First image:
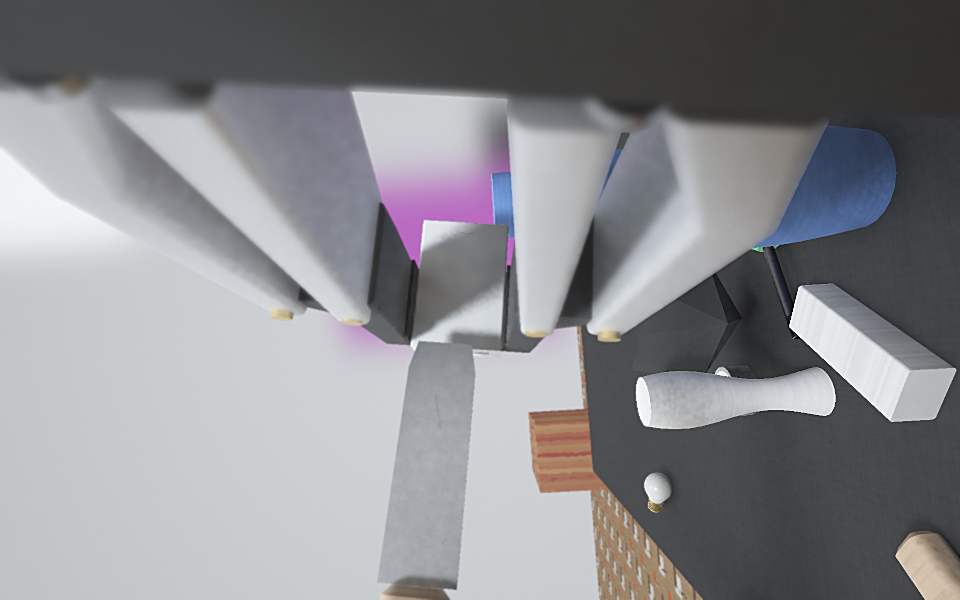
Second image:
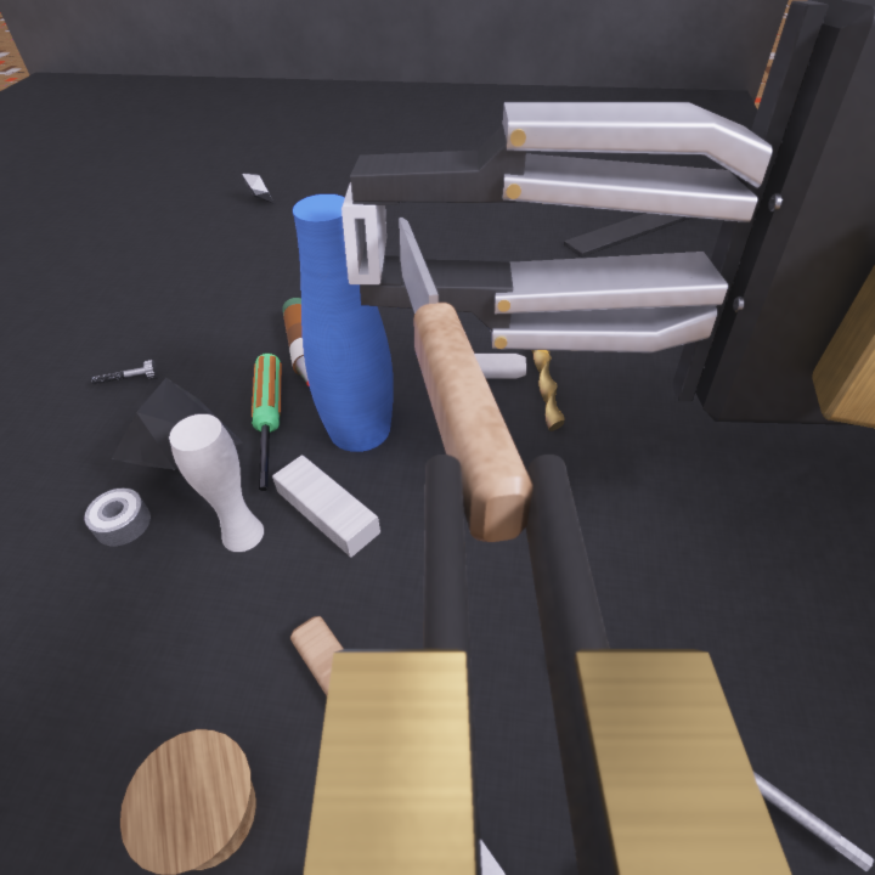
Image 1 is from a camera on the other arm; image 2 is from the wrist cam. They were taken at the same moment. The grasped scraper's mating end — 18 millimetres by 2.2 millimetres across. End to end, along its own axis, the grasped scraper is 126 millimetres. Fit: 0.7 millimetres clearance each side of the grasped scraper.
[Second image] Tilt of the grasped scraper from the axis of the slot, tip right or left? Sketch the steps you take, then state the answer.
Tip at (401, 240)
50 mm back along its center line: (427, 311)
If it were straight, that would be at (394, 314)
The difference has a component of 32.3 px right
At about 3.78 px/mm, that's 32.3 / 3.78 = 8.5 mm
Its tail end leans asin(8.5 / 50) = 10° that way, so its tip points left
Answer: left

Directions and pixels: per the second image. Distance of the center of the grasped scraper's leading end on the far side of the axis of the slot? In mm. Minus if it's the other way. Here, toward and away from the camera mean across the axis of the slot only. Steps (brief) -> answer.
The second image: tip at (401, 240), slot at (361, 247)
The first image: tip at (445, 343), slot at (456, 351)
Let g be the gap along the axis, d the offset away from the second image's camera, and s the offset to the right in the second image
s ≈ 12.5 mm
In the second image it looks -5.5 mm out along the axis: 0.4 g + 0.92 d - 0.07 s = -5.5
In the first image it looks -2.0 mm out along the axis: 0.98 g + 0.03 d - 0.18 s = -2.0
Solving: g = 0.4 mm, d = -5.2 mm
Answer: -5.2

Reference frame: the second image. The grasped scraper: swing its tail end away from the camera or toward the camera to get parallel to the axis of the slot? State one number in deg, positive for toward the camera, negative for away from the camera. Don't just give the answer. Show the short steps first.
Tip at (401, 240)
50 mm back along its center line: (427, 311)
If it were straight, that would be at (394, 314)
The difference has a component of 8.0 px toward the camera
At about 3.39 px/mm, that's 8.0 / 3.39 = 2.4 mm
Its tail end leans asin(2.4 / 50) = 3° that way, so its tip points away from the camera
Answer: -3

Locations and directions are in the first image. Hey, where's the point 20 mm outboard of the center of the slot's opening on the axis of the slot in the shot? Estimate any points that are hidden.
(451, 419)

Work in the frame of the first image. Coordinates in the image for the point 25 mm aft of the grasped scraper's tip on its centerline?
(434, 434)

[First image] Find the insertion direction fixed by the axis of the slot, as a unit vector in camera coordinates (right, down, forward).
[0.07, -0.96, 0.28]

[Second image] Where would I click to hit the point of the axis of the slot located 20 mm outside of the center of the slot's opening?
(355, 273)

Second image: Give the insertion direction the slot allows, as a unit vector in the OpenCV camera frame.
[0.00, -0.64, 0.77]

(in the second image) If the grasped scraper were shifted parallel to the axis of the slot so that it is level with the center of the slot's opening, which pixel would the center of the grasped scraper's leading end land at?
(401, 239)

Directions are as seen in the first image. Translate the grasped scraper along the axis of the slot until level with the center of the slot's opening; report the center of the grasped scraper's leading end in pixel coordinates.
(445, 342)
